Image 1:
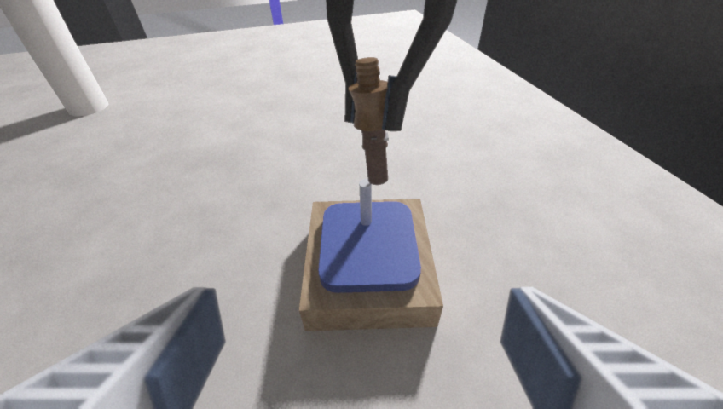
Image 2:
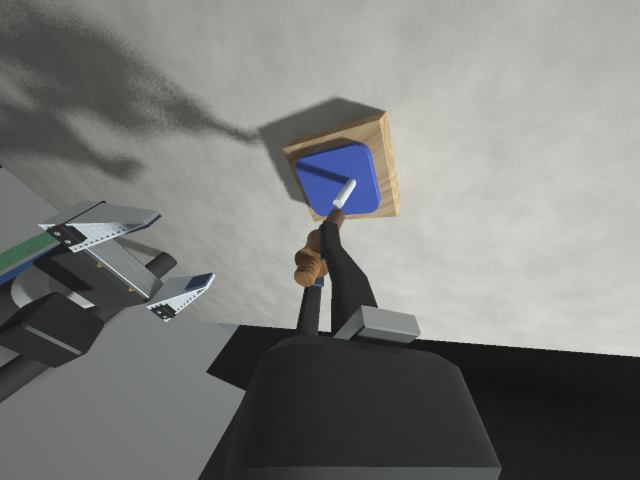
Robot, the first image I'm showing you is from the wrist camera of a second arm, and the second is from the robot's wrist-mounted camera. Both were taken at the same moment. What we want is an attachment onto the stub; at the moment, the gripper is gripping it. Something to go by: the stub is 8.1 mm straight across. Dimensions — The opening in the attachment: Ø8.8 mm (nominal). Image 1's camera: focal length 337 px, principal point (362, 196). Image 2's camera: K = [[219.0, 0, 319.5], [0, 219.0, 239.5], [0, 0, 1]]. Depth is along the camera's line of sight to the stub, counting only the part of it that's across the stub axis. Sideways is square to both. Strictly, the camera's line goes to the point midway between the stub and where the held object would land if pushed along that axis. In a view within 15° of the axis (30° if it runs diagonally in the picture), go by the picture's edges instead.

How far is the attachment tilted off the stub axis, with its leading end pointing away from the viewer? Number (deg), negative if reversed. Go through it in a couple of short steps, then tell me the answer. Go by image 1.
Leading end at (378, 179)
50 mm back along its center line: (371, 104)
If it were straight, that would be at (379, 108)
The difference has a component of 5.4 px away from the viewer
At about 0.88 px/mm, that's 5.4 / 0.88 = 6.1 mm
Its rear end leans asin(6.1 / 50) = 7° that way, so its leading end points toward the viewer
=> -7
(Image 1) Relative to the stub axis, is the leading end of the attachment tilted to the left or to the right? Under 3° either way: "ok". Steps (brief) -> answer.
Leading end at (378, 179)
50 mm back along its center line: (371, 104)
If it were straight, that would be at (379, 108)
The difference has a component of 7.9 px to the left
At about 1.83 px/mm, that's 7.9 / 1.83 = 4.3 mm
Its rear end leans asin(4.3 / 50) = 5° that way, so its leading end points to the right
=> right
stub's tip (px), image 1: (365, 182)
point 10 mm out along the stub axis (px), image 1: (365, 170)
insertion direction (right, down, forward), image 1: [0.02, 0.73, 0.68]
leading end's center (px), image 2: (337, 215)
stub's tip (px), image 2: (337, 204)
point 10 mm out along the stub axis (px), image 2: (333, 211)
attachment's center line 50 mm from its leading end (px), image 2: (317, 253)
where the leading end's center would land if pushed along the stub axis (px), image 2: (338, 213)
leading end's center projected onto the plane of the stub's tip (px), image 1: (378, 184)
